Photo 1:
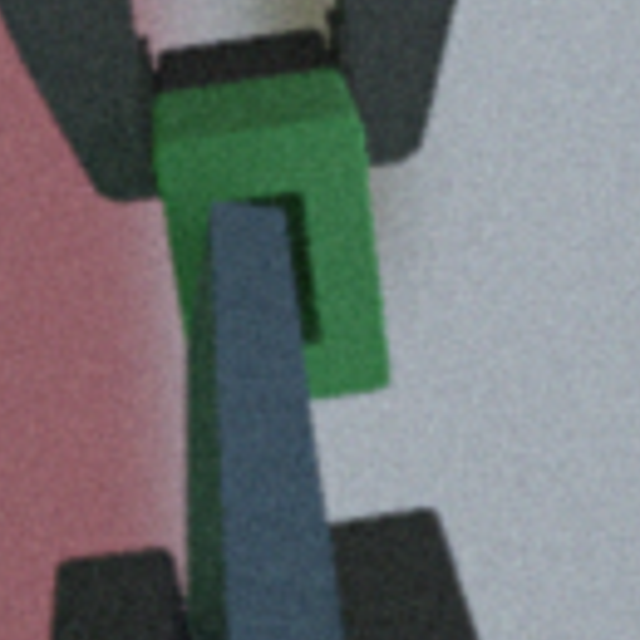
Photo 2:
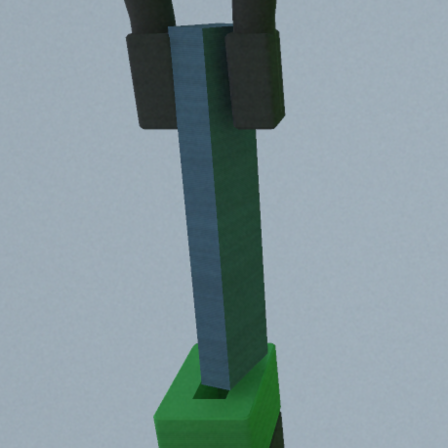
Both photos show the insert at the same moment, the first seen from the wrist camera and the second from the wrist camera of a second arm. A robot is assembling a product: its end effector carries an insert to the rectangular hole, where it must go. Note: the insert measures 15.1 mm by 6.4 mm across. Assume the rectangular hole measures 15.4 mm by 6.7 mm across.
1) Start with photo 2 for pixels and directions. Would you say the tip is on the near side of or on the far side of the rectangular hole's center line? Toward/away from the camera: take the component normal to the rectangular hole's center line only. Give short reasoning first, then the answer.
Photo 2: tip at (236, 367), rectangular hole at (219, 376)
Photo 1: tip at (233, 281), rectangular hole at (277, 273)
Let g be the gap along the axis, d the offset away from photo 2's camera, and s the offset to the right in photo 2
s ≈ 3.6 mm
In photo 2 it looks 1.1 mm out along the axis: 0.84 g + 0.54 d - 0.01 s = 1.1
In photo 1 it looks 0.0 mm out along the axis: 0.37 g + 0.89 d + 0.25 s = 0.0
Solving: g = 2.7 mm, d = -2.1 mm
Answer: near side
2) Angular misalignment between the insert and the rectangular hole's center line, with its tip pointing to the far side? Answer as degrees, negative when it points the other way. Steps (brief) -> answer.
If it were straight, the insert would be seen about 58° from end-on
It's seen about 59° from end-on
Its rear end leans 59 - 58 = 1° to the far side, so its tip points to the near side
Answer: -1
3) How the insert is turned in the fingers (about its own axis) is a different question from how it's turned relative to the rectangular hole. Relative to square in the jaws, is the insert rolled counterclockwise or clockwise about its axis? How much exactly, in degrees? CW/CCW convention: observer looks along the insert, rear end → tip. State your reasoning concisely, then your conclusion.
Across its tip, its midline runs from (222, 365) to (250, 370)
Square in the fingers, that would run from (220, 367) to (251, 368)
So it's rolled about 17° clockwise
Answer: clockwise, 17°
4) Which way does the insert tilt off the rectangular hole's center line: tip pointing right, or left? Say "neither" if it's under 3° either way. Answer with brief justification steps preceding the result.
Tip at (236, 367)
50 mm back along its center line: (218, 128)
If it were straight, that would be at (208, 130)
The difference has a component of 10.2 px right
At about 5.75 px/mm, that's 10.2 / 5.75 = 1.8 mm
Its rear end leans asin(1.8 / 50) = 2° that way, so its tip points left
Answer: neither
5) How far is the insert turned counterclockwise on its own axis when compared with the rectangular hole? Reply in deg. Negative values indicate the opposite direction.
-17
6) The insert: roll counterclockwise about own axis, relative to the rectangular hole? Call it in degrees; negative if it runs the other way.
-17
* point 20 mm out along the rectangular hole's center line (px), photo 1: (294, 364)
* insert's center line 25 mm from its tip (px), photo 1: (241, 415)
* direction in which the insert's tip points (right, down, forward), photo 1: [-0.06, -0.28, 0.96]
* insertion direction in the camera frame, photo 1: [-0.08, -0.24, 0.97]
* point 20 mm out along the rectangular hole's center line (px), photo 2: (208, 291)
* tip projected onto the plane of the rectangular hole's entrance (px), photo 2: (237, 379)
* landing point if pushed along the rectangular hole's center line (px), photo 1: (231, 270)
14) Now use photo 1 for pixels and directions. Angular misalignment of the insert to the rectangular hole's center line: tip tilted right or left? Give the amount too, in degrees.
right, 1°
